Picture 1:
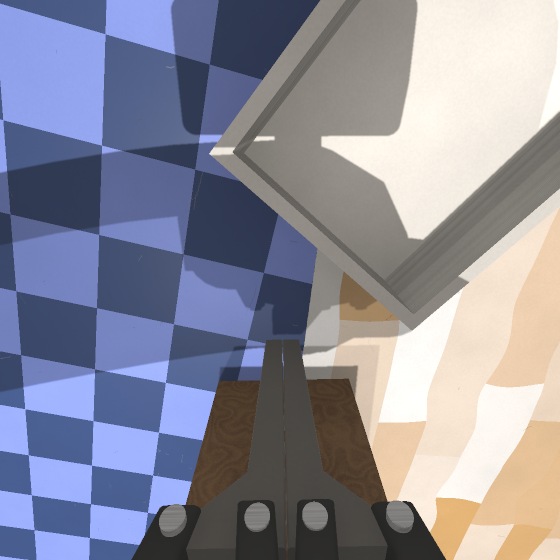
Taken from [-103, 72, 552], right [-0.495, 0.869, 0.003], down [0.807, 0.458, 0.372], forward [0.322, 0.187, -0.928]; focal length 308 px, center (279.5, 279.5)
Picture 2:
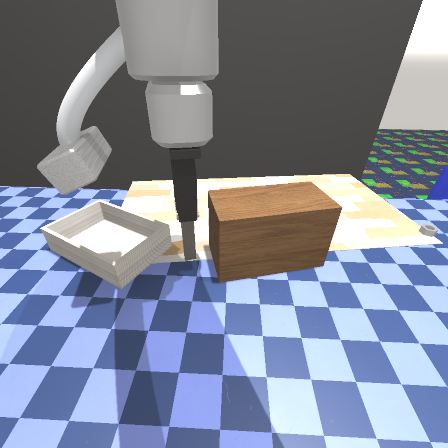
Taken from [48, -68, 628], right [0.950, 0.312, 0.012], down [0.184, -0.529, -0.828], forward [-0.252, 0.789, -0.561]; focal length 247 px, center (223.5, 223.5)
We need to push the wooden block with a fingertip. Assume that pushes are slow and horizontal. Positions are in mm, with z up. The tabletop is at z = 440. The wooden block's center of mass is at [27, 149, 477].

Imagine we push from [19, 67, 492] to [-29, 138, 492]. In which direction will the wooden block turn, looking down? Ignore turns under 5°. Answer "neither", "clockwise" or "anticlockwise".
clockwise
